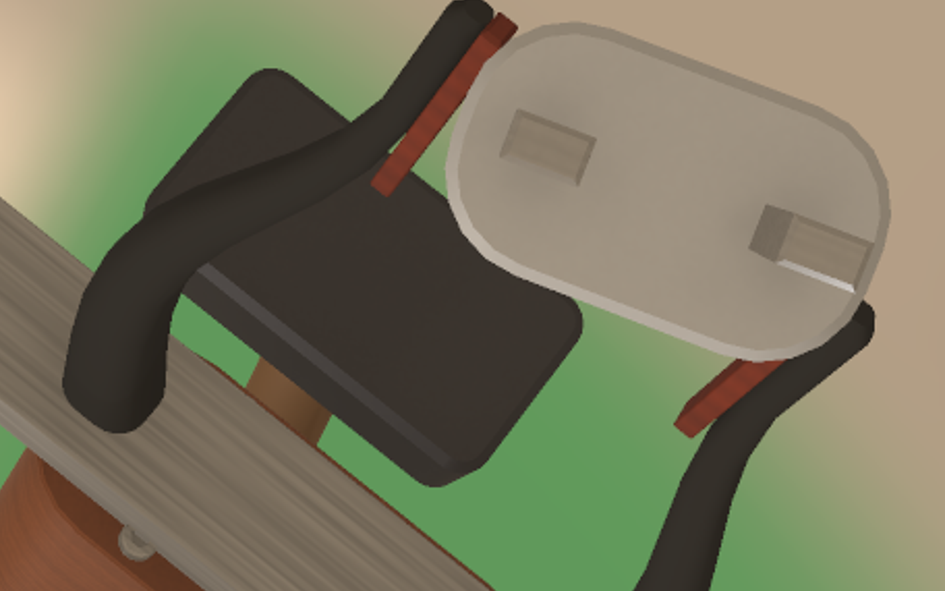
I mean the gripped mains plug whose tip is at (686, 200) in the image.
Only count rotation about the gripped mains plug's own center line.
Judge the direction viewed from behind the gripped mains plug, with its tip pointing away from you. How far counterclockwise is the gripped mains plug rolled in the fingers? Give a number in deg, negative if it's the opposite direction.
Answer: -17.6
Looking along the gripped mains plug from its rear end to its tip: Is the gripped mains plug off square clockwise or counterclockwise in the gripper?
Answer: Clockwise
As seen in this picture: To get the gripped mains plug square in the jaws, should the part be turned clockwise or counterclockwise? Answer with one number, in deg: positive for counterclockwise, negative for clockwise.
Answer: -17.6
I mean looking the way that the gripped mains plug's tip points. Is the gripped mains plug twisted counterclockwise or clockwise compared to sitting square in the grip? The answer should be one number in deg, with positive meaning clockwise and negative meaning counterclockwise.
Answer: 17.6
